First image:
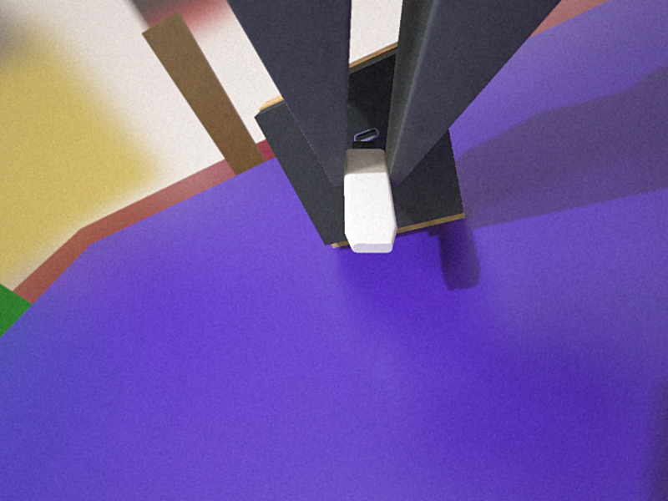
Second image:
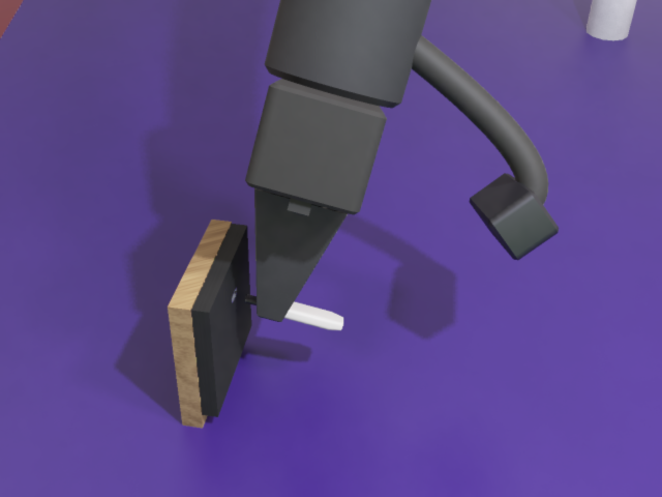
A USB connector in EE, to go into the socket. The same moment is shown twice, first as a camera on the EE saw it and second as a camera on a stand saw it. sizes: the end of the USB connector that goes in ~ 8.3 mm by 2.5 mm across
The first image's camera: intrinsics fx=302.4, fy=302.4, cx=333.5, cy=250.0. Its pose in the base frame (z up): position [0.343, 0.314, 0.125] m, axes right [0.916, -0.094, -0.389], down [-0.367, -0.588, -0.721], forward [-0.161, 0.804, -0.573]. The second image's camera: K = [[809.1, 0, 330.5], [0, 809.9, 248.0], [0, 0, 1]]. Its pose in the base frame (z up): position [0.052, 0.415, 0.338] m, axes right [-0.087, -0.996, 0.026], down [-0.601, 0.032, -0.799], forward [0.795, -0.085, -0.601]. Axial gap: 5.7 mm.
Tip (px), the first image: (363, 143)
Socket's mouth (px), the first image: (366, 135)
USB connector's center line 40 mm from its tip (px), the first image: (370, 225)
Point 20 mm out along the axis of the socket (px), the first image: (362, 159)
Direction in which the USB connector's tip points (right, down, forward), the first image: [0.01, -0.79, 0.61]
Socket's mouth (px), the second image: (234, 294)
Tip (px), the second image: (245, 298)
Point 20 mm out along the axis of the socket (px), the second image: (275, 300)
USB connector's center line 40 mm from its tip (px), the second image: (326, 319)
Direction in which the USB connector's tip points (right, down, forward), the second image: [-0.96, -0.26, -0.05]
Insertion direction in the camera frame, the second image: [-0.99, -0.12, 0.12]
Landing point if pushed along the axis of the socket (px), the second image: (233, 296)
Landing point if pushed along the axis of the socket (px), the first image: (364, 137)
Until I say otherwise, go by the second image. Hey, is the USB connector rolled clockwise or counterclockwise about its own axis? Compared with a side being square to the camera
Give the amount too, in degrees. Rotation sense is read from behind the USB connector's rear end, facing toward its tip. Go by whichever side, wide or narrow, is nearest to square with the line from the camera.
Can't tell exactly from this view: probably between 3° counterclockwise and 31° counterclockwise. A closer look or another angle would help.
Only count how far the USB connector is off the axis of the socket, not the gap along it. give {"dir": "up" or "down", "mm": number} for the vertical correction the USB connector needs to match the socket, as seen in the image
{"dir": "up", "mm": 0.9}
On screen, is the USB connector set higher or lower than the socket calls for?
lower
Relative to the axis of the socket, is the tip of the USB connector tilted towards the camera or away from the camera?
Towards
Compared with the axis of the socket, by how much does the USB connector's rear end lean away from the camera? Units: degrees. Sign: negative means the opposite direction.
+10
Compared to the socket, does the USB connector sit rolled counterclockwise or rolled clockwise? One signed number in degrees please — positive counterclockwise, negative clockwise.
-24
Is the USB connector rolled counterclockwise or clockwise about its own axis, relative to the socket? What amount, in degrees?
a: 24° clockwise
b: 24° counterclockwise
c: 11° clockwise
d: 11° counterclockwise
a
